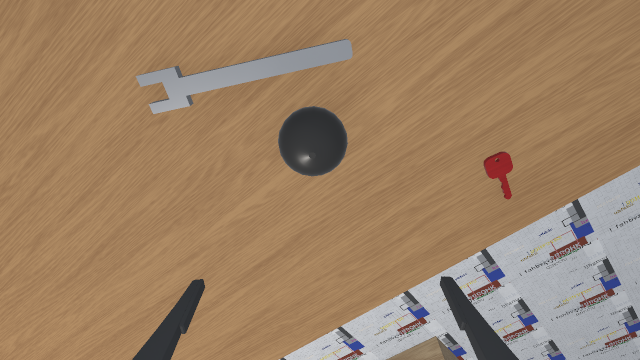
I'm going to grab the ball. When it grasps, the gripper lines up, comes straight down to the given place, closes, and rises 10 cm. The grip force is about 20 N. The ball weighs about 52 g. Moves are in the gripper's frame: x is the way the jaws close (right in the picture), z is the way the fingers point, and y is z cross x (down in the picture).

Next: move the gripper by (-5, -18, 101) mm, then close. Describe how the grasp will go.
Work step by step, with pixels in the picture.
Open fingertips: (238, 157) and (389, 155)
Their height above the table: 57 mm
Way in: clear.
Between the pads: nothing. They close 2 mm short of it.
Answer: The fingers miss it, and close on air.
